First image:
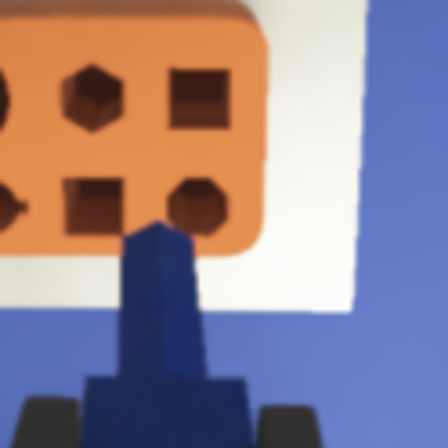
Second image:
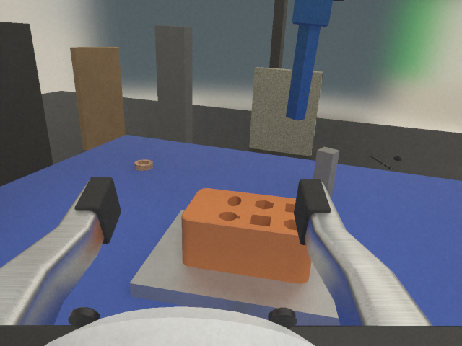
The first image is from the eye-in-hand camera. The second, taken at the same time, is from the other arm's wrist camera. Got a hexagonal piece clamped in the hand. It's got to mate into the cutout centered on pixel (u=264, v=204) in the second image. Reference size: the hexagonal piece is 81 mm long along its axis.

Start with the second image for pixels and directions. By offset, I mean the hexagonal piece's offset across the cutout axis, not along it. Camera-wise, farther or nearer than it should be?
Nearer
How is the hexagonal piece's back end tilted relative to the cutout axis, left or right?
right
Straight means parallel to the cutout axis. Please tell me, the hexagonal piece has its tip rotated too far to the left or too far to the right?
Too far to the left.
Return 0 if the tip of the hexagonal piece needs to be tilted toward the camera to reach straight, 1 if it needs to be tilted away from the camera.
0
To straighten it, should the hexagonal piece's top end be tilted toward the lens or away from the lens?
Away from the lens, 7 degrees.
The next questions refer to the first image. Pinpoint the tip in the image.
[156, 257]
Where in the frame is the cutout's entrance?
[92, 98]
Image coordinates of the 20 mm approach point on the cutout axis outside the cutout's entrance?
[84, 115]
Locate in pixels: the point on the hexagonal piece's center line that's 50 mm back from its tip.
[162, 414]
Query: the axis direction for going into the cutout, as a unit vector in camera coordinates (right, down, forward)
[0.00, -0.42, 0.91]
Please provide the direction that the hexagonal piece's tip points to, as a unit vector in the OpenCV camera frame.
[-0.04, -0.53, 0.85]
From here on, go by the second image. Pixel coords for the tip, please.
[295, 116]
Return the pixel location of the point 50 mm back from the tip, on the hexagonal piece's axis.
[308, 35]
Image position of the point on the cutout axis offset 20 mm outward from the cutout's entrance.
[266, 181]
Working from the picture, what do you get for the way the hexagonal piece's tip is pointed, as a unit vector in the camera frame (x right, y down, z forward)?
[-0.06, 0.87, 0.49]
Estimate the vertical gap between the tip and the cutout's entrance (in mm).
74.4 mm
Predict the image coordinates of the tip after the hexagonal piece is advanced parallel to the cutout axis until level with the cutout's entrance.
[284, 215]
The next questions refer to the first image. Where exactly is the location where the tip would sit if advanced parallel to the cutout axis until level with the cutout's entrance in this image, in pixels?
[165, 159]
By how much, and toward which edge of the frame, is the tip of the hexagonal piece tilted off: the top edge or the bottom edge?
7° toward the top edge
